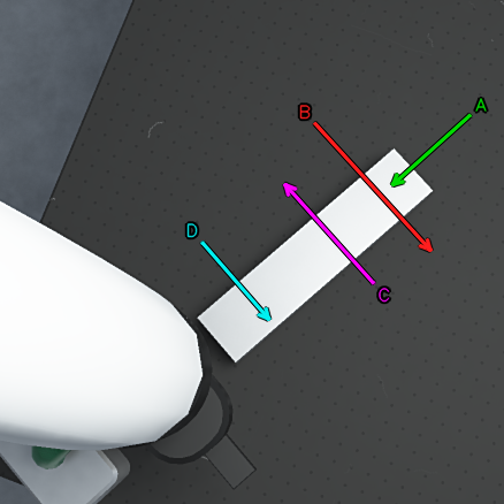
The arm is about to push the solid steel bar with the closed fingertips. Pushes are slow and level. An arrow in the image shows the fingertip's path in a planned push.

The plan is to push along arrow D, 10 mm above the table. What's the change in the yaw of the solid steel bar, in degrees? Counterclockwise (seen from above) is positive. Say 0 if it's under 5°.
22
